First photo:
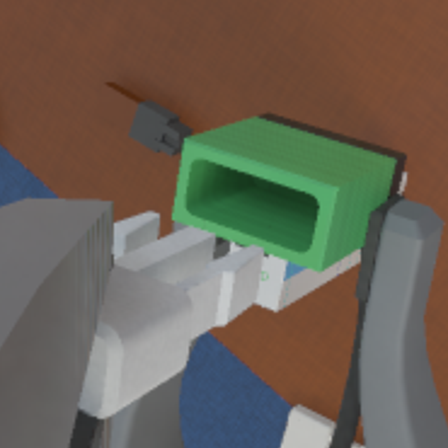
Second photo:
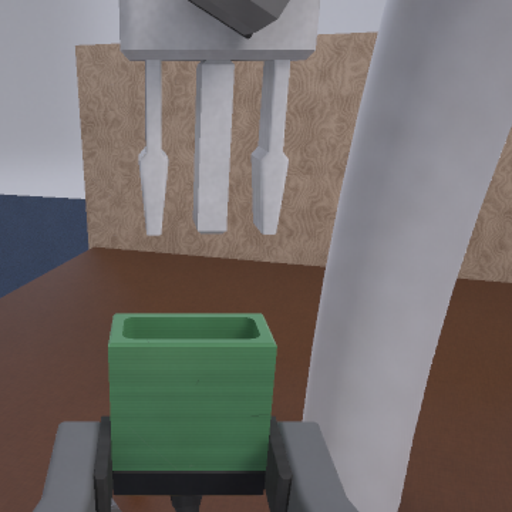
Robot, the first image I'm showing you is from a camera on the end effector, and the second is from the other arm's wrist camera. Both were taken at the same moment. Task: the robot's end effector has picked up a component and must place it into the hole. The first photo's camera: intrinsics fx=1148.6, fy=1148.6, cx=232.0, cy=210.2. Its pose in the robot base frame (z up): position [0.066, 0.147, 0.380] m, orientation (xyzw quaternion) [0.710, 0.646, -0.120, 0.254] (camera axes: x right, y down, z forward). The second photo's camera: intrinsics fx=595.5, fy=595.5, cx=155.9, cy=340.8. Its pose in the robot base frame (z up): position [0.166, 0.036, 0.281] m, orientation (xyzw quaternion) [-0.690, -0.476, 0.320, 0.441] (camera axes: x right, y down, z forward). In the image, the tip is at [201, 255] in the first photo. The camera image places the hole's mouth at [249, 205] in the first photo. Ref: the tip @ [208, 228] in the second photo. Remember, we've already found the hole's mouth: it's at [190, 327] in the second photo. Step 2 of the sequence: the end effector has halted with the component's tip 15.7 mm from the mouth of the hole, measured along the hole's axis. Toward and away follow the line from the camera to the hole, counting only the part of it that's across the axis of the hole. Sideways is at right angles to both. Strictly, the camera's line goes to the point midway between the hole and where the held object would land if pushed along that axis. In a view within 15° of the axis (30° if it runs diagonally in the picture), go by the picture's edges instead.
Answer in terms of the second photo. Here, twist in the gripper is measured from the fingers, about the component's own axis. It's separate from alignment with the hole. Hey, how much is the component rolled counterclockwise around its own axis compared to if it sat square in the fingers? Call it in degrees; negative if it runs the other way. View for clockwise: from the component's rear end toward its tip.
-7

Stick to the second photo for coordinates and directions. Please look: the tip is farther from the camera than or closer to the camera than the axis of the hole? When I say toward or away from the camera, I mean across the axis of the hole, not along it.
closer

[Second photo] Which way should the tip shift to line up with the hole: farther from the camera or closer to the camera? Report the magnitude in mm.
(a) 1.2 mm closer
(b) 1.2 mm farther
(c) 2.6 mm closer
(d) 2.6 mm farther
d

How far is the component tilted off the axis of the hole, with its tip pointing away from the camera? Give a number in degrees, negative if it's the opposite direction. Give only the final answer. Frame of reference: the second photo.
0

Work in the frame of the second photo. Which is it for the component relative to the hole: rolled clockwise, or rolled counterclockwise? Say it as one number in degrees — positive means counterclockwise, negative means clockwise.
2

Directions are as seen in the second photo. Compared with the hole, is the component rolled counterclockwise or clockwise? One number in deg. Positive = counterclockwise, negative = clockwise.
2
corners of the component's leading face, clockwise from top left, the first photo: [148, 210], [264, 248], [256, 302], [141, 262]
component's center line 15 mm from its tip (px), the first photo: [135, 288]
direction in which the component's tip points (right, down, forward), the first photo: [0.48, -0.21, 0.85]
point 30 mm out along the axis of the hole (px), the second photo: [195, 114]
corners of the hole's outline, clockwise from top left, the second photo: [124, 316], [253, 316], [262, 338], [121, 338]
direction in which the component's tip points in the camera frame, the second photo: [0.00, 0.91, 0.41]
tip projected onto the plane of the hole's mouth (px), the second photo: [205, 334]
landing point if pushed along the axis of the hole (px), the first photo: [259, 227]
